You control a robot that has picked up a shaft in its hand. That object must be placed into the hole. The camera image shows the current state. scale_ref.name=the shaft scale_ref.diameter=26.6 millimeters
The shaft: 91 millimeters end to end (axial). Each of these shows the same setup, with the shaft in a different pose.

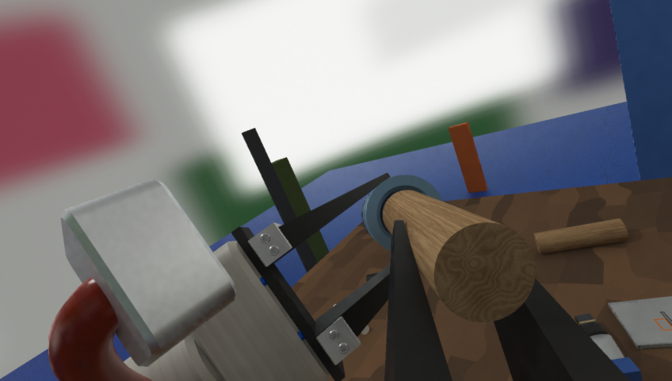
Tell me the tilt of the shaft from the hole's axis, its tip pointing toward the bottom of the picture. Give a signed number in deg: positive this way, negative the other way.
-10
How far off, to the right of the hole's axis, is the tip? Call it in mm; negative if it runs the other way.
0.1
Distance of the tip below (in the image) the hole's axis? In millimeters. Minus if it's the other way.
0.2
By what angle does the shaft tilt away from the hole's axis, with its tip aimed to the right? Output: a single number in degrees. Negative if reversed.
-2
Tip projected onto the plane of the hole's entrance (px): (406, 214)

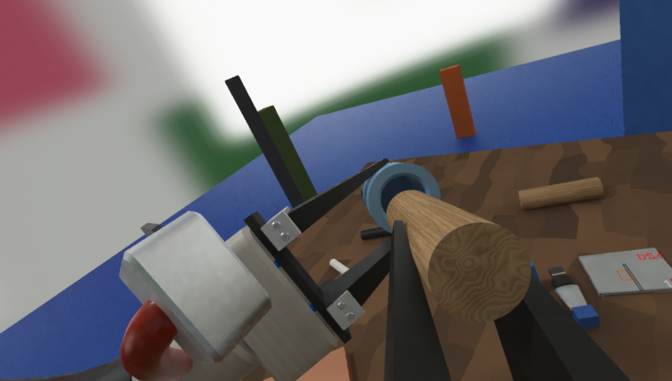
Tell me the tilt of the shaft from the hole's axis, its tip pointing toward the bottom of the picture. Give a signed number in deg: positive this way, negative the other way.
0
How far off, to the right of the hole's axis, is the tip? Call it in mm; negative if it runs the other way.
-0.5
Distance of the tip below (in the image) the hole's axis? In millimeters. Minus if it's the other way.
5.9
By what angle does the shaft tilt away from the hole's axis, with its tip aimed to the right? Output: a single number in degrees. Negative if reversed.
2
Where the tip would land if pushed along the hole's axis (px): (403, 209)

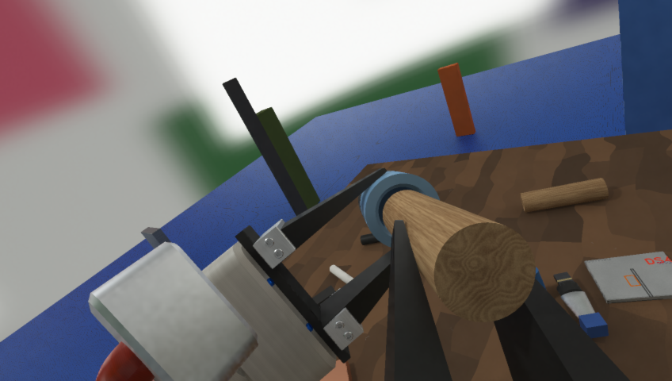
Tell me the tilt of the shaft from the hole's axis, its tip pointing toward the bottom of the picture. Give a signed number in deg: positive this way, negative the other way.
0
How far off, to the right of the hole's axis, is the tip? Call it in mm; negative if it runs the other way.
0.0
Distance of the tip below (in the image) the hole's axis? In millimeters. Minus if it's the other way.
0.0
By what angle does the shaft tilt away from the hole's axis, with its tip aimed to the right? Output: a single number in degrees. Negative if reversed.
0
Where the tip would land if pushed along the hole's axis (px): (403, 211)
